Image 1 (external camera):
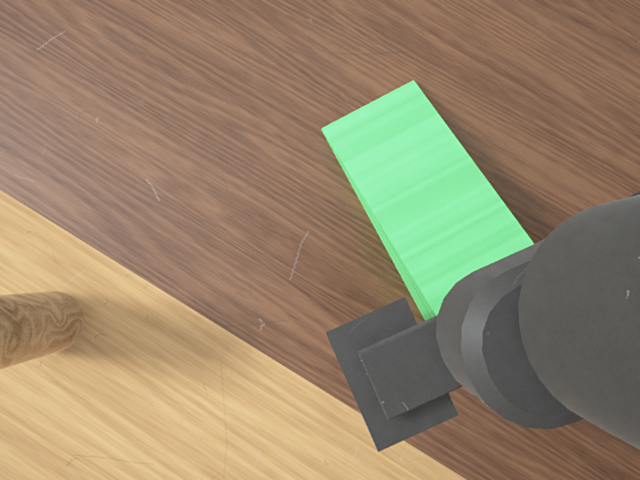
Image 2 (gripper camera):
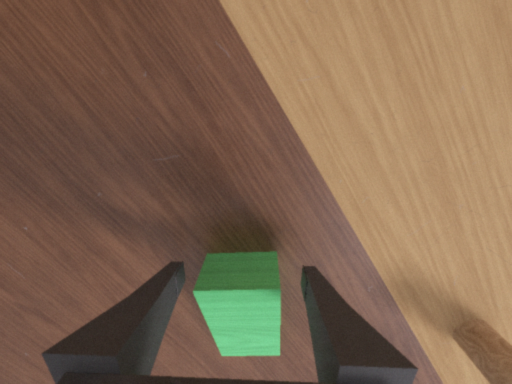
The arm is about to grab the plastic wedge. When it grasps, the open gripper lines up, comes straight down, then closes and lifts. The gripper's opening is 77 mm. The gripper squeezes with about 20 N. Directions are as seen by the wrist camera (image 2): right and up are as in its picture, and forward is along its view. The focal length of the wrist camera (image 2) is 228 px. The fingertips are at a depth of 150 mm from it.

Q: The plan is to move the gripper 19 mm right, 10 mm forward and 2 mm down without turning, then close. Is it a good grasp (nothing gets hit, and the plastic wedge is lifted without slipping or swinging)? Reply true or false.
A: false

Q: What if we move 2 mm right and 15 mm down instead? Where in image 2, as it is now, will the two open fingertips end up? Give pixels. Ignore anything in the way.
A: (187, 293) and (304, 297)
